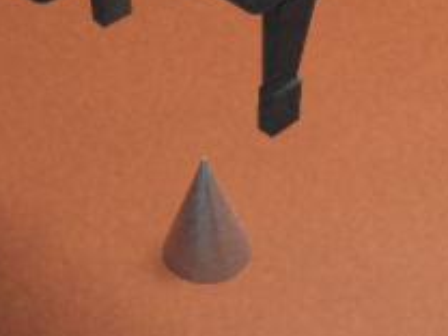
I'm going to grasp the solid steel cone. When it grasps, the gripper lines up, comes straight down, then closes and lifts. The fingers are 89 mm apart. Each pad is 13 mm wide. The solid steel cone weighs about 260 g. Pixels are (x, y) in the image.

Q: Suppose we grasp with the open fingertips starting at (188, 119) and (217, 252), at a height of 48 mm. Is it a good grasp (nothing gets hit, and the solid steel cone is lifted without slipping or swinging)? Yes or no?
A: Yes
